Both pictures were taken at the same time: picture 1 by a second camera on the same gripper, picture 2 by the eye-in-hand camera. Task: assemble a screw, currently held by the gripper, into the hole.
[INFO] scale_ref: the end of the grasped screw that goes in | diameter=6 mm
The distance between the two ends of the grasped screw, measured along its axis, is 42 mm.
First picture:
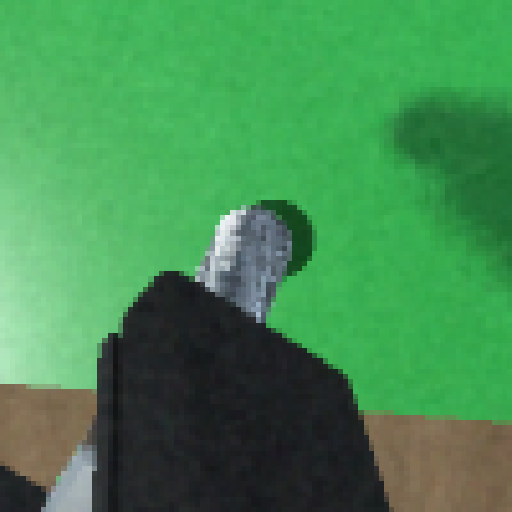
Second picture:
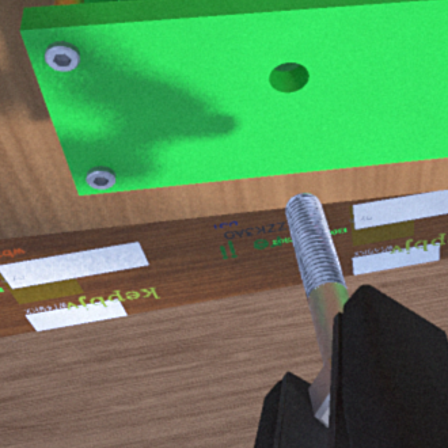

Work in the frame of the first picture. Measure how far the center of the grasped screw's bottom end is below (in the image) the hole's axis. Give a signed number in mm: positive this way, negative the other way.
-3.3
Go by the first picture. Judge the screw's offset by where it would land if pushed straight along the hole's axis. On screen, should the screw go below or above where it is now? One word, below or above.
below
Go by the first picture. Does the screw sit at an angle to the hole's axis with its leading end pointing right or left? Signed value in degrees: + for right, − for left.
+3
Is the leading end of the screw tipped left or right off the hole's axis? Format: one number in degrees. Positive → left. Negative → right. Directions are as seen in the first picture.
-3
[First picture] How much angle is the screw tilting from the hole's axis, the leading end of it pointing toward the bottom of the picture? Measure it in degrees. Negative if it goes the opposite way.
-15
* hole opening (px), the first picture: x=274, y=239
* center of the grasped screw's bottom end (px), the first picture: x=254, y=240
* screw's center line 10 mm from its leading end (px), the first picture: x=231, y=293
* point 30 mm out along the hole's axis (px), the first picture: x=236, y=288
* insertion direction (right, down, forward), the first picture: [0.17, 0.02, 0.99]
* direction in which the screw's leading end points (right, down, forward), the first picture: [0.22, -0.24, 0.95]
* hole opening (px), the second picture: x=289, y=77
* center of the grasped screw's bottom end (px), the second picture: x=302, y=206
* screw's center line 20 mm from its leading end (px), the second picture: x=325, y=288
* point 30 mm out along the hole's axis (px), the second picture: x=310, y=203
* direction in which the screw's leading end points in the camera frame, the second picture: [-0.22, -0.53, 0.82]
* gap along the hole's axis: 27.8 mm
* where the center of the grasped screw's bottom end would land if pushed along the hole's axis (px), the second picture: x=284, y=91
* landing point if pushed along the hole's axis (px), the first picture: x=286, y=203
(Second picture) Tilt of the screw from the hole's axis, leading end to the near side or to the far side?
far side
